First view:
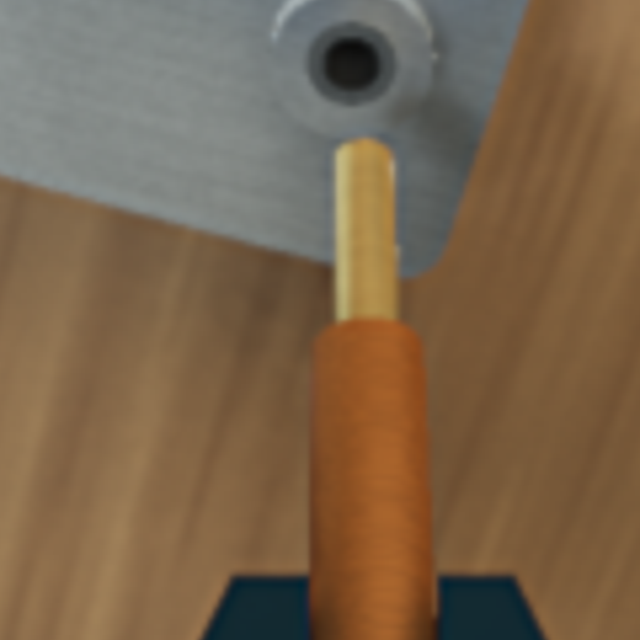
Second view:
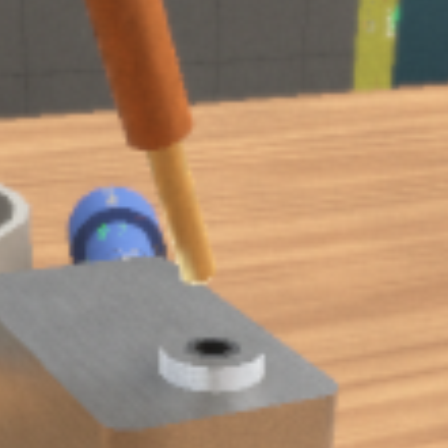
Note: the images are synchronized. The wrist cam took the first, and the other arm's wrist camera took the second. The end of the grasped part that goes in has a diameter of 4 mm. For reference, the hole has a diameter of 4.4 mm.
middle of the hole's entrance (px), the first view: (351, 64)
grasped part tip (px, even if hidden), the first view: (364, 154)
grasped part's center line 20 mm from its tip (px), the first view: (368, 377)
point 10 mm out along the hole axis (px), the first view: (350, 117)
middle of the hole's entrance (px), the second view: (212, 347)
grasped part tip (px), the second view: (200, 277)
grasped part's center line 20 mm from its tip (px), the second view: (154, 114)
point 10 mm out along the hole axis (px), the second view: (214, 265)
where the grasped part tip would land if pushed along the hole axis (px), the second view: (198, 356)
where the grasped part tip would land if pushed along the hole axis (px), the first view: (364, 101)

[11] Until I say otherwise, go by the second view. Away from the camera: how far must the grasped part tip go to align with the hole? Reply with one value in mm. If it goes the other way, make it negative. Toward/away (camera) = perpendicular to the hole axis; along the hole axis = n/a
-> 2.7

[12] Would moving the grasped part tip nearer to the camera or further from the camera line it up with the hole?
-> further

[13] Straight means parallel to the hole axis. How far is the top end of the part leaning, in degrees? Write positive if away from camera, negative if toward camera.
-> -15°
